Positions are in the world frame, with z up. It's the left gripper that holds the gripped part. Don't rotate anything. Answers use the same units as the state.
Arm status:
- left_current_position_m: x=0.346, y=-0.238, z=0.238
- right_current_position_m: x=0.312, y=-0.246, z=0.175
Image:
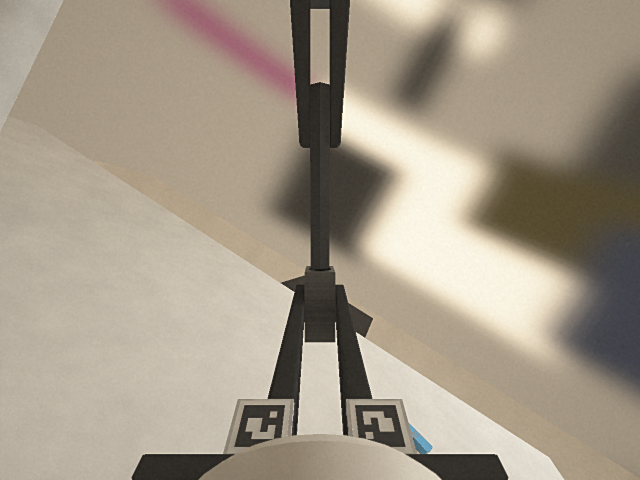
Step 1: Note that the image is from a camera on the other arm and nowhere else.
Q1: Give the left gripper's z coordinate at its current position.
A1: 0.238 m
